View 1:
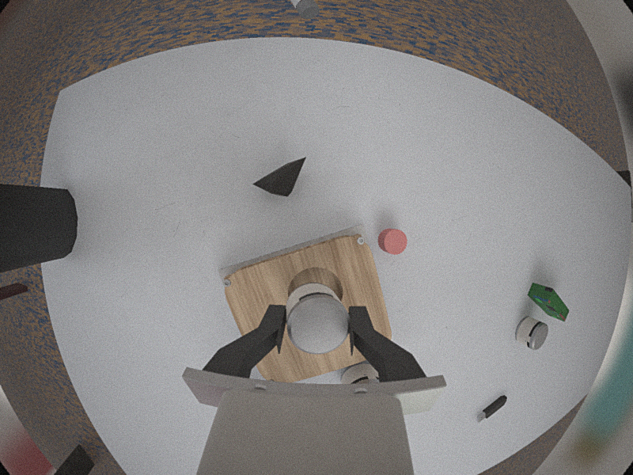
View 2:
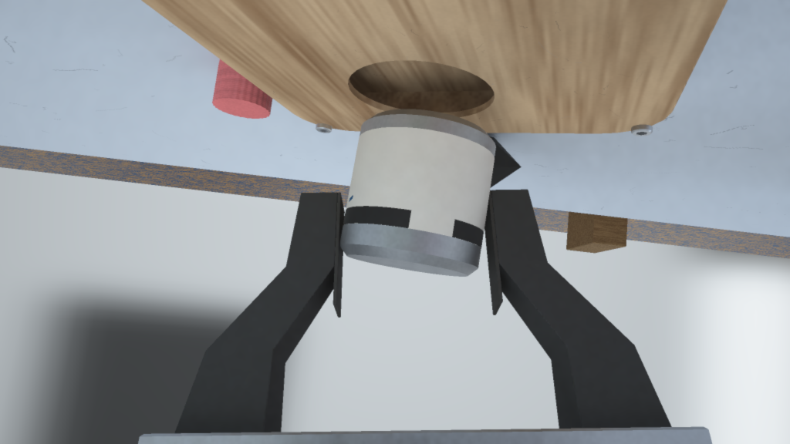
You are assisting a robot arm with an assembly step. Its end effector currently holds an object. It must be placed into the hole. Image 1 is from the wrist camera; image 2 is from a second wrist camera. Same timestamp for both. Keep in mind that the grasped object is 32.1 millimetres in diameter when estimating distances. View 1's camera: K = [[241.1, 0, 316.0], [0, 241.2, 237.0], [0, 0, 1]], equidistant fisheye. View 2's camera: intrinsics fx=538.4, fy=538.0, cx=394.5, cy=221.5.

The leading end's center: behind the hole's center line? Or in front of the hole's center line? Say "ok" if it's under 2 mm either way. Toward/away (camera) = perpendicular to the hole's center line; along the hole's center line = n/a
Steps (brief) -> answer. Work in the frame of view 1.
View 1: leading end at (312,306), hole at (315,294)
View 2: leading end at (429,131), hole at (420,93)
Let g be the gap along the axis, d the offset away from view 1's camera, and s the offset to the right in view 1
s ≈ -3.8 mm
In view 1 it looks 6.8 mm out along the axis: 0.31 g + 0.95 d + 0.04 s = 6.8
In view 2 it looks 8.6 mm out along the axis: 0.93 g - 0.36 d + 0.08 s = 8.6
Solving: g = 11.0 mm, d = 3.7 mm
Answer: behind

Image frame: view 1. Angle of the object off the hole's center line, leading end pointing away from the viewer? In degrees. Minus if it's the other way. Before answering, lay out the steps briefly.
Leading end at (312,306)
30 mm back along its center line: (319,327)
If it were straight, that would be at (316,327)
The difference has a component of 0.7 px away from the viewer
At about 1.77 px/mm, that's 0.7 / 1.77 = 0.4 mm
Its tail end leans asin(0.4 / 30) = 1° that way, so its leading end points toward the viewer
Answer: -1

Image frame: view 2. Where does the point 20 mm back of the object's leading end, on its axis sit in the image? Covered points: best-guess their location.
(415,213)

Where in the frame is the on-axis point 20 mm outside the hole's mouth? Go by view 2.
(412,171)

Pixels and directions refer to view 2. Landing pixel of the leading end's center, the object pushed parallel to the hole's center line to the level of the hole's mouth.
(433,87)

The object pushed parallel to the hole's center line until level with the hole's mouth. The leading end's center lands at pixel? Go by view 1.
(311,300)
